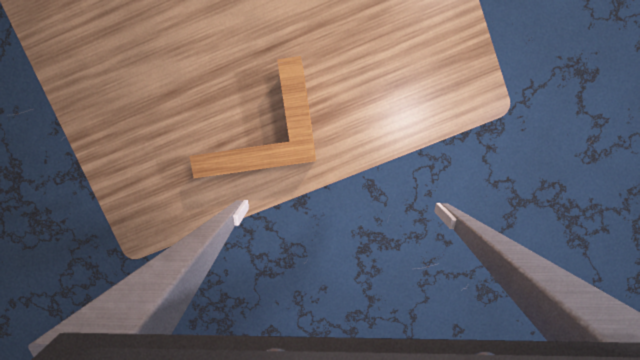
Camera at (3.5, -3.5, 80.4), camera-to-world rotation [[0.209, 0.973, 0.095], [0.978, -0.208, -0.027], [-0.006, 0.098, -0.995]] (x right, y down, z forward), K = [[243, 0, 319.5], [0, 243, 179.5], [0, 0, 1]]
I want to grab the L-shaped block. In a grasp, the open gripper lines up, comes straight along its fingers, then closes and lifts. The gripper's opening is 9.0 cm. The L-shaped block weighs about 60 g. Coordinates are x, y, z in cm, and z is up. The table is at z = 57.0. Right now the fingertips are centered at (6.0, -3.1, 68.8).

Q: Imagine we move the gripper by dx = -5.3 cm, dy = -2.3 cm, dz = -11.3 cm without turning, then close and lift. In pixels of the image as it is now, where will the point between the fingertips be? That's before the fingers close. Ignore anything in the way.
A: (295, 130)

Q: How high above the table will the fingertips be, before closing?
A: 0.5 cm

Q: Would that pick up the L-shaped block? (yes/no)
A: yes

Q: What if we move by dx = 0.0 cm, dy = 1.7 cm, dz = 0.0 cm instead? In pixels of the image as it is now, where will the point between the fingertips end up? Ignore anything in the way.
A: (376, 198)

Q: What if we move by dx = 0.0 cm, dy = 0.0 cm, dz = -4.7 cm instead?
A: (335, 191)

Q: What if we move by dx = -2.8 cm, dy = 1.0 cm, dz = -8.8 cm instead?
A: (337, 148)

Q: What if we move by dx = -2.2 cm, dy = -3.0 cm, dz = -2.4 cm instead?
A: (279, 170)

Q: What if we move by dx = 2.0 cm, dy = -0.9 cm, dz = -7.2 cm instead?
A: (328, 214)

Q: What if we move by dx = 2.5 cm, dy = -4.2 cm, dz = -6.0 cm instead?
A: (286, 233)

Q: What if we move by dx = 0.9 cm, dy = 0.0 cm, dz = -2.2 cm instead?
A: (341, 212)

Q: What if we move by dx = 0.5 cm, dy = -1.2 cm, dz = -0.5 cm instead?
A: (319, 217)
